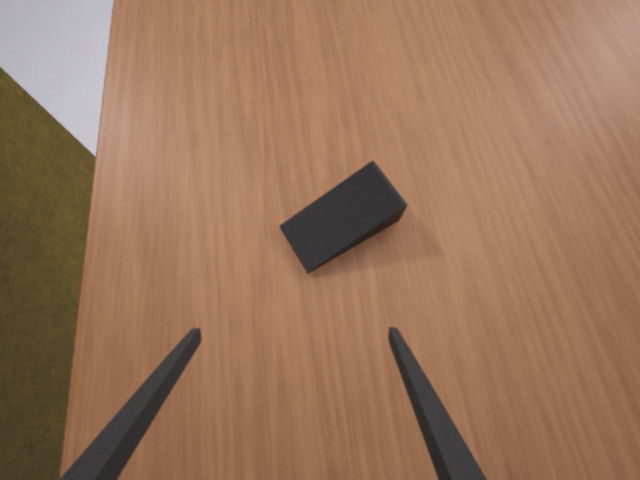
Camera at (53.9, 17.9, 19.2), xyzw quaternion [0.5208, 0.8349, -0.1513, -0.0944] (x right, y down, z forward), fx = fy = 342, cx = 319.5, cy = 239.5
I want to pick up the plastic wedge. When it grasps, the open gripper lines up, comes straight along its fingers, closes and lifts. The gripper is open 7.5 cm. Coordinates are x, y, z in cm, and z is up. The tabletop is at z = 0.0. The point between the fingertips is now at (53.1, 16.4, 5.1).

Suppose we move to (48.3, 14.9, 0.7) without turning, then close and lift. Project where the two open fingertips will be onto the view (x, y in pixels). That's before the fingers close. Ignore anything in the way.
(250, 251) and (380, 250)

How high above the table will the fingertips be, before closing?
0.7 cm

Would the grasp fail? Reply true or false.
true

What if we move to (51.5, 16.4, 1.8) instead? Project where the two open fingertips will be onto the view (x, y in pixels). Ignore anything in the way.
(240, 309) and (388, 308)

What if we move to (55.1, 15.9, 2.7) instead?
(184, 374) and (351, 373)

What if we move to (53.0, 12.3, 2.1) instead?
(152, 298) and (301, 297)

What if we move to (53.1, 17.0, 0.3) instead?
(239, 346) and (380, 346)

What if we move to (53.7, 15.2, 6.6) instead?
(150, 328) and (359, 328)
